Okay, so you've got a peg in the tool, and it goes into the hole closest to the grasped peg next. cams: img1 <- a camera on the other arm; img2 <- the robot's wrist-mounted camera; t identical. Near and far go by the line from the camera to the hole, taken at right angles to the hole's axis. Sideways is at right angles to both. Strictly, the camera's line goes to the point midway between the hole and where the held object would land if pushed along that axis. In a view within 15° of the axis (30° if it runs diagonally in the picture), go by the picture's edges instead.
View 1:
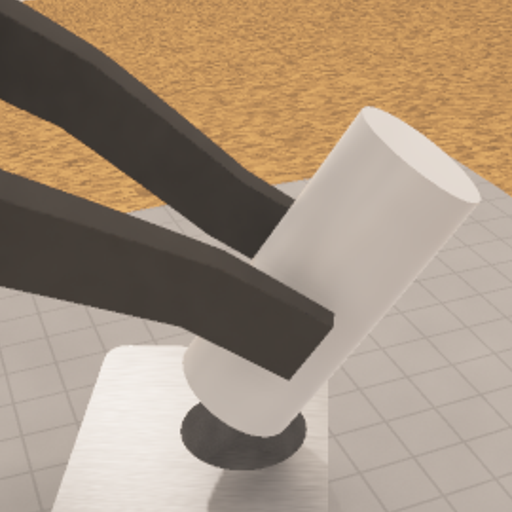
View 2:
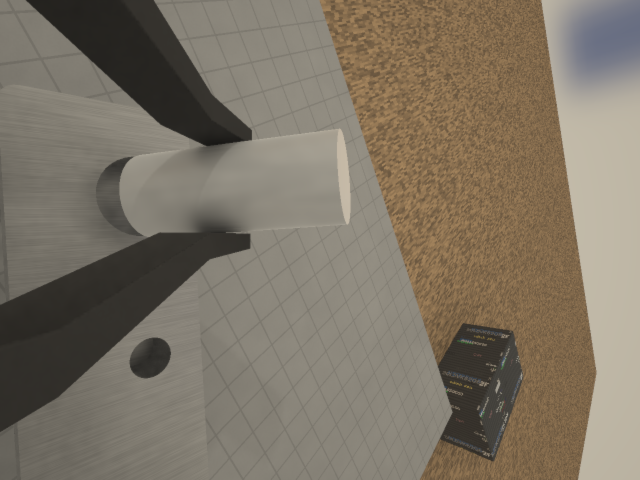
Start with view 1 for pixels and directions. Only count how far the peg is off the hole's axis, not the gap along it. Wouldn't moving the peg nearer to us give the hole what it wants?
No
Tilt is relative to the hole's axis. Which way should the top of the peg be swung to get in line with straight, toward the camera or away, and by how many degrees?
Away from the camera, 3°
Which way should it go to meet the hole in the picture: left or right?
Right
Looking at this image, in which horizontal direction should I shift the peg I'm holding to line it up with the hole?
To the right.
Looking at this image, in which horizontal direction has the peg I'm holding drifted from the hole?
To the left.
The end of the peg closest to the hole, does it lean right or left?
It leans left.
